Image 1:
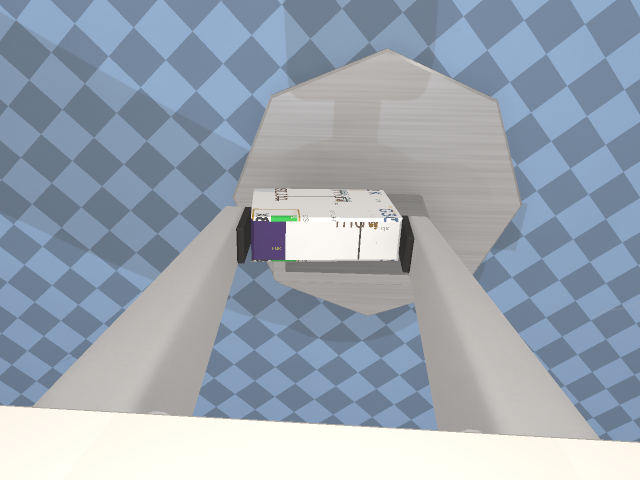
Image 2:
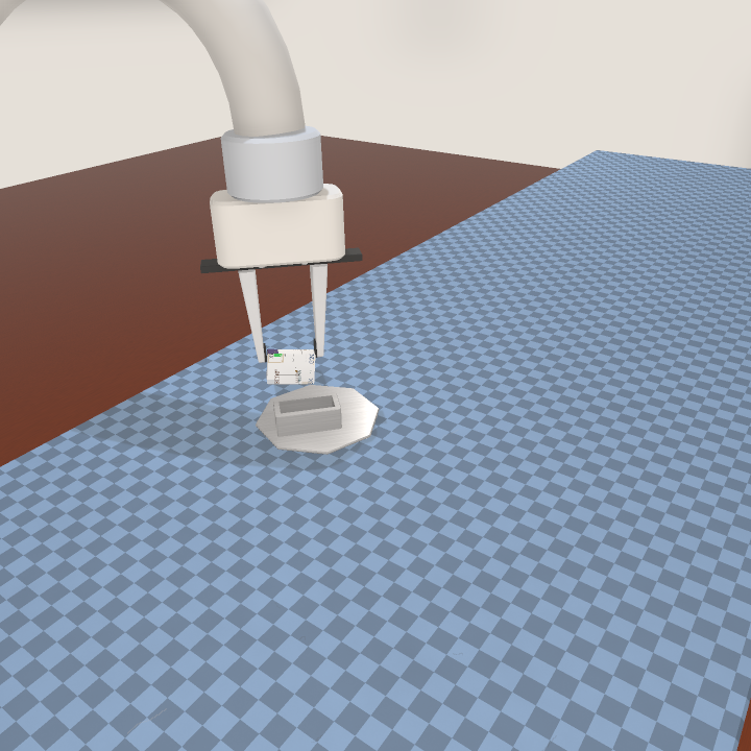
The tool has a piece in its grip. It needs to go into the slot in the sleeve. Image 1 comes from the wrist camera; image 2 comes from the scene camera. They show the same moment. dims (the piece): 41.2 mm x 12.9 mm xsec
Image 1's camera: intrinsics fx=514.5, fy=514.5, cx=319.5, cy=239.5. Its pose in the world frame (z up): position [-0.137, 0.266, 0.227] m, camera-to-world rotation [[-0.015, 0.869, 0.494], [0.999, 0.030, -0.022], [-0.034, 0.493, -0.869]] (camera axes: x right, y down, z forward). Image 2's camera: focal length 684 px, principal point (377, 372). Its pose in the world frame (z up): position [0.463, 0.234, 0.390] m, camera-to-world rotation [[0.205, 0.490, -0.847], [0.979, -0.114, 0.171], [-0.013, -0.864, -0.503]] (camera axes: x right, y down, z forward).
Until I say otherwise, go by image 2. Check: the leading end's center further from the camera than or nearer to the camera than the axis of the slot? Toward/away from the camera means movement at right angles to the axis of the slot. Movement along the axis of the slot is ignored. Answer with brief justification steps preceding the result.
Image 2: leading end at (290, 381), slot at (306, 404)
Image 1: leading end at (318, 207), slot at (349, 251)
Let g be the gap along the axis, d the offset away from image 2's camera, and s the offset to the right in image 2
s ≈ -12.7 mm
In image 2 it looks 21.2 mm out along the axis: 0.84 g + 0.54 d + 0.01 s = 21.2
In image 1 it looks -14.6 mm out along the axis: 0.51 g - 0.85 d + 0.11 s = -14.6
Solving: g = 11.1 mm, d = 22.2 mm
Answer: Further
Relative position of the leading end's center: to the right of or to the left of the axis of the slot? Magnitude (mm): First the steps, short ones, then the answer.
Leading end at (290, 381), slot at (306, 404)
Gap along the axis ≈ 11.1 mm
Pushed straight in, it lands at (291, 392)
Its miss has a component of 14.4 px to the left
Scale that way ≈ 1.14 px/mm
Offset = 14.4 / 1.14 = 12.6 mm
Answer: 12.6 mm left
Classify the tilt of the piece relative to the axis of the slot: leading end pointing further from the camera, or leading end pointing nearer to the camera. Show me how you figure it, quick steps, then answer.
Leading end at (290, 381)
20 mm back along its center line: (290, 360)
If it were straight, that would be at (288, 362)
The difference has a component of 1.5 px further from the camera
At about 0.55 px/mm, that's 1.5 / 0.55 = 2.7 mm
Its back end leans asin(2.7 / 20) = 8° that way, so its leading end points nearer to the camera
Answer: Nearer
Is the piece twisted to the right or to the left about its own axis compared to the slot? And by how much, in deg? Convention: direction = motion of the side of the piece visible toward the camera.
2° left
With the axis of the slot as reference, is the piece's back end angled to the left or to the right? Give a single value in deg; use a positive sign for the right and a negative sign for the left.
6
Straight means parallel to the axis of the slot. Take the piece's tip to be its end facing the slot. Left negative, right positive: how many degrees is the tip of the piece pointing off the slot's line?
-6°
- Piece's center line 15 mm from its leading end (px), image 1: (322, 223)
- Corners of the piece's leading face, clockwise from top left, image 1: (256, 190), (379, 191), (376, 224), (257, 223)
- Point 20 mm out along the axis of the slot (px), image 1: (350, 282)
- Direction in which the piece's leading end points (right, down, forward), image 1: [-0.09, -0.38, 0.92]
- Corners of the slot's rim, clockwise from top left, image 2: (278, 401), (331, 395), (335, 406), (280, 413)
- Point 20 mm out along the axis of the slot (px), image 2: (305, 384)
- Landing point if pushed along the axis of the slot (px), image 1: (319, 193)
